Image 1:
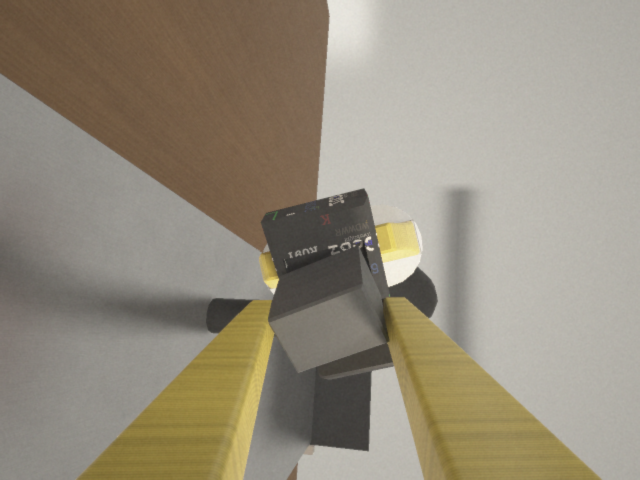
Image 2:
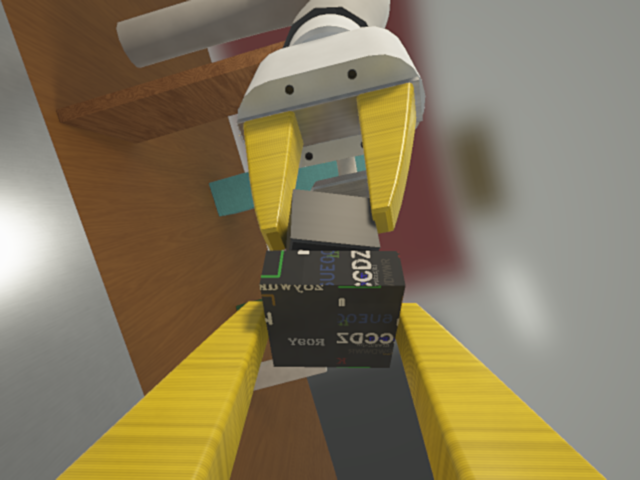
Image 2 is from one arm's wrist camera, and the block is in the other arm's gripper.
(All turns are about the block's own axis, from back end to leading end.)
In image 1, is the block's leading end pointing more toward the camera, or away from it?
away

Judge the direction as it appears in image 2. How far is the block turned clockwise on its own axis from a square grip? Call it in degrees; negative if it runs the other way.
23
